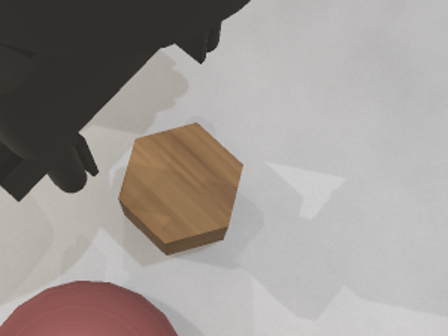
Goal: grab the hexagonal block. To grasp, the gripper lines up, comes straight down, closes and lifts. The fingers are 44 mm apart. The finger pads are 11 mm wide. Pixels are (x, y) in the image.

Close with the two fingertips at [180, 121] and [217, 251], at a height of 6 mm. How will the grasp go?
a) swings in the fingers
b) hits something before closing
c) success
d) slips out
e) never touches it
c
